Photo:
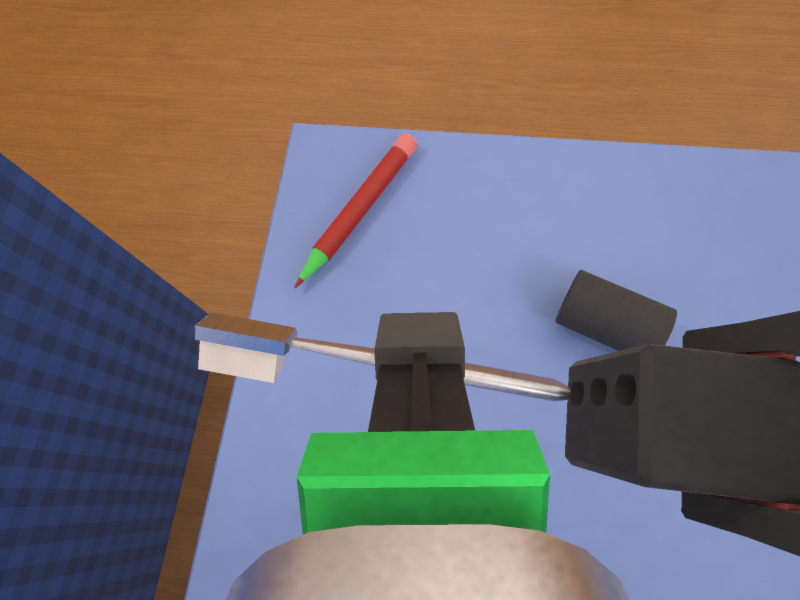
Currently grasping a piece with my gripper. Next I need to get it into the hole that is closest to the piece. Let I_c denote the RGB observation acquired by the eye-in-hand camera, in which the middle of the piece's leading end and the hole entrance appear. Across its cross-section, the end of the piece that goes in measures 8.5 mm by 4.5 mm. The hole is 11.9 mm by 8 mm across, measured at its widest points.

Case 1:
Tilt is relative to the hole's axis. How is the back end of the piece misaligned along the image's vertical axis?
Tilted up
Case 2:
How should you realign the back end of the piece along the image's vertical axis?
Tilt it down
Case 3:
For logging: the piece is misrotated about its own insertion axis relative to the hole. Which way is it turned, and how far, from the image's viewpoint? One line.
clockwise 29 degrees
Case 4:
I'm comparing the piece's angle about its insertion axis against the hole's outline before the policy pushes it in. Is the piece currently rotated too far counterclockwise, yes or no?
No.
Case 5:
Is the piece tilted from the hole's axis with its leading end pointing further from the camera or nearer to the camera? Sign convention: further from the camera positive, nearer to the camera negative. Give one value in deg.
0
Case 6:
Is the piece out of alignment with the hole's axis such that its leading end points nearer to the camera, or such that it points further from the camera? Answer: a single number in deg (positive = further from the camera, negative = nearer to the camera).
0
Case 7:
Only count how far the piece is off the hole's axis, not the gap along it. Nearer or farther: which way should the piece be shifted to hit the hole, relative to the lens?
Farther
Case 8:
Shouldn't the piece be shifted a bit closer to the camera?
No
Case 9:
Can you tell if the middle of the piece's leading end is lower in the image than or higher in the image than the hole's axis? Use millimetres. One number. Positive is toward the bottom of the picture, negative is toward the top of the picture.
1.2
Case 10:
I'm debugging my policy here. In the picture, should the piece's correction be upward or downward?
Upward
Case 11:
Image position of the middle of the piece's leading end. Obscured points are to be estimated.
[567, 392]
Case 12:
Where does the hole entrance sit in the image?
[598, 391]
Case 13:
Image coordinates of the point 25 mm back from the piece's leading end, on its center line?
[477, 376]
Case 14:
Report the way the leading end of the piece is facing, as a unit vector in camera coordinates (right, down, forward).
[0.98, 0.18, 0.00]
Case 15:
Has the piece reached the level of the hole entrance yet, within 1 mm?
no
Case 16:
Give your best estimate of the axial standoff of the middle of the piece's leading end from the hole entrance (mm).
9.0 mm
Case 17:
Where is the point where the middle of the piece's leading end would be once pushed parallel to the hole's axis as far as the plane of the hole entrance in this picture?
[600, 396]
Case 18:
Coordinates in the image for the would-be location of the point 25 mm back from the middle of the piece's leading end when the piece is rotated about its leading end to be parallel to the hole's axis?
[477, 382]
